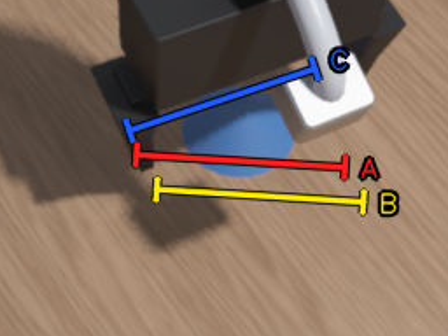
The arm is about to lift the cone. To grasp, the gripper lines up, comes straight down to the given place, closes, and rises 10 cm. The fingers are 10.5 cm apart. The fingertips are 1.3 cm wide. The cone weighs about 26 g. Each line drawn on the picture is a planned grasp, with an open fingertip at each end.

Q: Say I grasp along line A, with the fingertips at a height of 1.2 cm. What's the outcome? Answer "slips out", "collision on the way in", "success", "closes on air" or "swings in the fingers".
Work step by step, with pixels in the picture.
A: Open fingertips: (136, 154) and (345, 167)
Way in: clear.
Between the pads: nothing. They close 0.3 cm to the side of it.
Answer: closes on air
